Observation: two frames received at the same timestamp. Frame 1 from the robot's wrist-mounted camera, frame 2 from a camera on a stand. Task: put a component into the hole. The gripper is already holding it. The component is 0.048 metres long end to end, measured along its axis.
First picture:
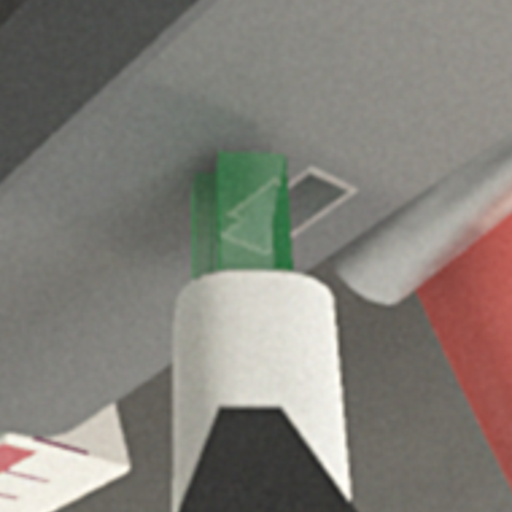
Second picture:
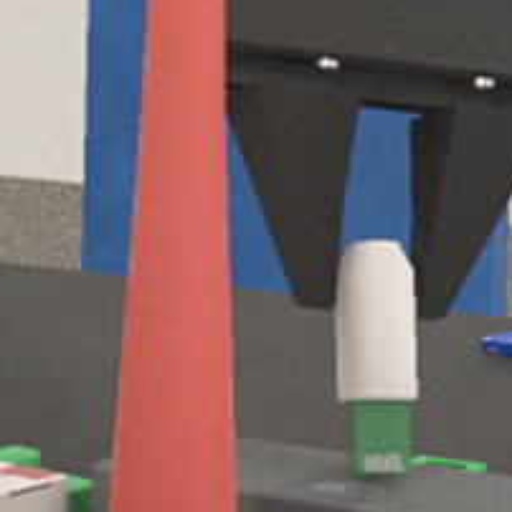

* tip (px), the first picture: (246, 186)

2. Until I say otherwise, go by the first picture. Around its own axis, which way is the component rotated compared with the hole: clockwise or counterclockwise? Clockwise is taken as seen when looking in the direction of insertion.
counterclockwise

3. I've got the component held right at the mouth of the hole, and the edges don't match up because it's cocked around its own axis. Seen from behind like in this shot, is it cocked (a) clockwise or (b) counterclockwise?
b
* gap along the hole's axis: 1.5 mm
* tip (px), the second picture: (379, 474)
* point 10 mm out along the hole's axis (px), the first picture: (315, 287)
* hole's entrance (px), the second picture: (348, 489)
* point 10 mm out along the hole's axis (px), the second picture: (350, 441)
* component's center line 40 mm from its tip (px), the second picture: (373, 281)

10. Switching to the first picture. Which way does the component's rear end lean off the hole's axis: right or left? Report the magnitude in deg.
left, 13°

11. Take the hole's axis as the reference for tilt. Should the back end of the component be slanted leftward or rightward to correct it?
It should be slanted rightward.
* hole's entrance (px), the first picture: (287, 212)
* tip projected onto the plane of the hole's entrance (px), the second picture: (379, 481)
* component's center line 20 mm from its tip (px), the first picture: (253, 357)

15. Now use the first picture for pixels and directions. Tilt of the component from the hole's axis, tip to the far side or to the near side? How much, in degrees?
far side, 5°

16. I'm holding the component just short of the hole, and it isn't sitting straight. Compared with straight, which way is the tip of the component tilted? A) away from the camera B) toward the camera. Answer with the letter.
A

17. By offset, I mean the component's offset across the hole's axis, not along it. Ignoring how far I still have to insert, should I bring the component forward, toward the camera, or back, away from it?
I should bring it back.
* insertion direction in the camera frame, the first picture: [-0.22, -0.83, 0.52]
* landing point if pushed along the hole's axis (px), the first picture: (242, 175)

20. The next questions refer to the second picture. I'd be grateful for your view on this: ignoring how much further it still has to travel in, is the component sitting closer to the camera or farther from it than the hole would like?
farther
